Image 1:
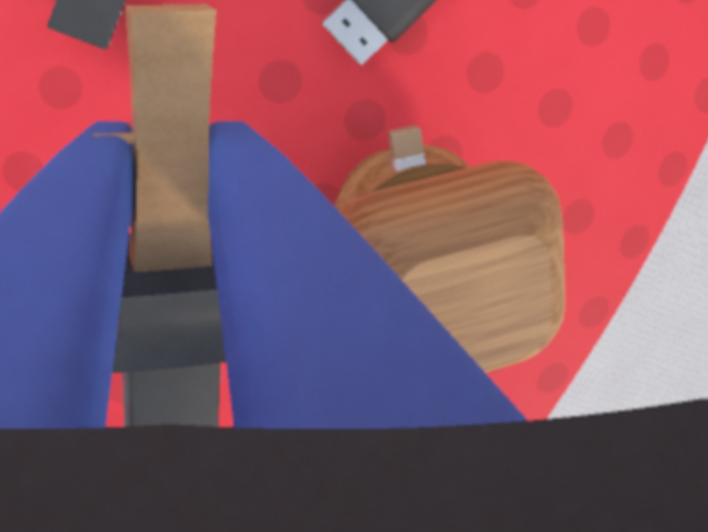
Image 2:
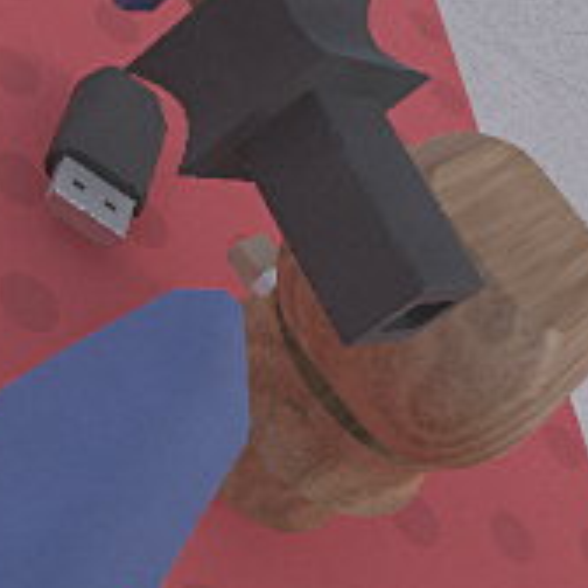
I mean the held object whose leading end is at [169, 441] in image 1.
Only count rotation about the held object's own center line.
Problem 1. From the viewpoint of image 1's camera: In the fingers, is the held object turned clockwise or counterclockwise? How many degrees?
counterclockwise, 9.9 degrees
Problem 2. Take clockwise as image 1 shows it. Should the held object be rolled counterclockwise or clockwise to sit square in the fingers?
clockwise
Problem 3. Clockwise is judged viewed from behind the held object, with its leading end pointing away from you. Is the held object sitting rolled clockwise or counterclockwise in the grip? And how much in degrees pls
counterclockwise, 9.9 degrees
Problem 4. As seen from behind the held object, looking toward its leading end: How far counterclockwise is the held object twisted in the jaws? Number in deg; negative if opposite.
9.9
